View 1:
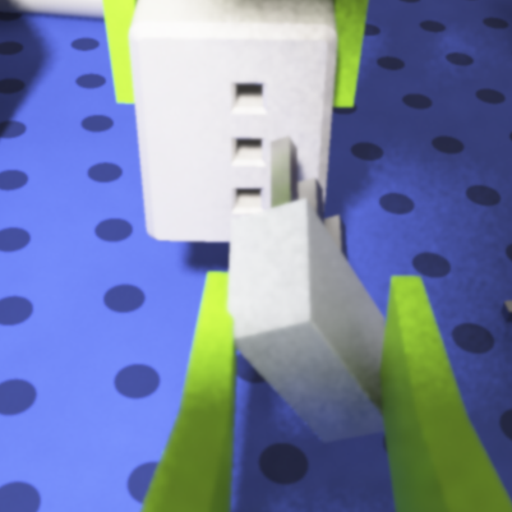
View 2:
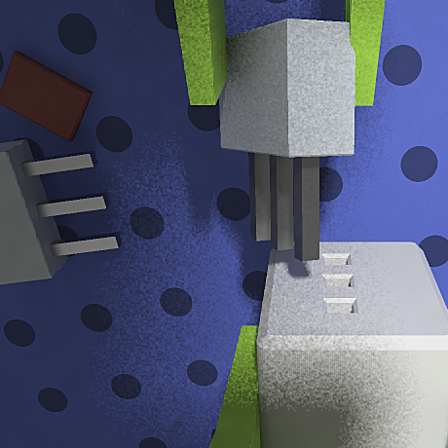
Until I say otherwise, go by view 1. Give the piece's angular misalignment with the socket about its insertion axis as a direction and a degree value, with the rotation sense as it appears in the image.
anticlockwise 26 deg
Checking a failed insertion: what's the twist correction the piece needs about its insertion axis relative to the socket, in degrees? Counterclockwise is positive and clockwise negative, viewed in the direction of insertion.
-26°
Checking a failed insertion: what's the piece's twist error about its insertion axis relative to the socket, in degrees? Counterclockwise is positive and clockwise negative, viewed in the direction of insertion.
26°
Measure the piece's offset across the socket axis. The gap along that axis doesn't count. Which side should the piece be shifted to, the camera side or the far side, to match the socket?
The camera side, 4 mm.
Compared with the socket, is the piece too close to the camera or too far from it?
Too far
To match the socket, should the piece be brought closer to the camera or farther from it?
Closer
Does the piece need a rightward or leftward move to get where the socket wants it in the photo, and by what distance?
Leftward, 12 mm
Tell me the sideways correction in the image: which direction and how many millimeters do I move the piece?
Left, 12 mm
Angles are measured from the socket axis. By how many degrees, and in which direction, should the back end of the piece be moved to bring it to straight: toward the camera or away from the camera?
10°, toward the camera
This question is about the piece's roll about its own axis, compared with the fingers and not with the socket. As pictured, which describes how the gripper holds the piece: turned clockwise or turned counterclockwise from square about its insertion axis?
It's held turned counterclockwise from square.
